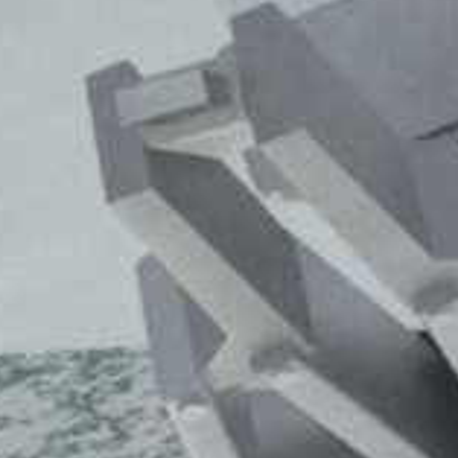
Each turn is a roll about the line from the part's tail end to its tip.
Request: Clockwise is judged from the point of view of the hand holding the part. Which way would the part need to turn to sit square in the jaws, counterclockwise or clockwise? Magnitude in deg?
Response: Clockwise, 6 deg
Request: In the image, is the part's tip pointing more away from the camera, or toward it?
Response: Toward
